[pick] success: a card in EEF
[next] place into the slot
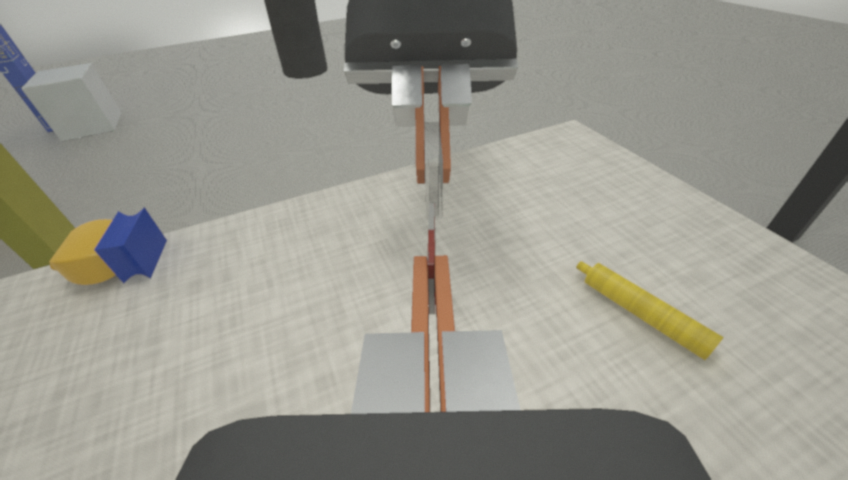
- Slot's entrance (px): (434, 192)
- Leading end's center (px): (432, 228)
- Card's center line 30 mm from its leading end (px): (431, 286)
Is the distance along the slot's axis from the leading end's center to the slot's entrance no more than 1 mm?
No
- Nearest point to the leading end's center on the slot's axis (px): (436, 233)
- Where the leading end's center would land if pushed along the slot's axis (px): (431, 188)
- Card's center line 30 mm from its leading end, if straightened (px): (434, 284)
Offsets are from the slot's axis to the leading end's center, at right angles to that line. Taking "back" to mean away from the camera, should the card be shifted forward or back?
back
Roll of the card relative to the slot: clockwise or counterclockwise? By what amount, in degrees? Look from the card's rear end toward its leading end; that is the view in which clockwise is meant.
Counterclockwise, 1 deg
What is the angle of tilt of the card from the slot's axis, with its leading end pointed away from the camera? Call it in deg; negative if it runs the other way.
-1
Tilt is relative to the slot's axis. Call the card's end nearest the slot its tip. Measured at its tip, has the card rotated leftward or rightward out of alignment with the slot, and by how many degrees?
Rightward, 2°
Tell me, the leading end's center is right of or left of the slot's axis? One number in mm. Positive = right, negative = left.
-1
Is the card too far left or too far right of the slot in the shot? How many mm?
Left, 1 mm
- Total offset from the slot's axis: 3 mm
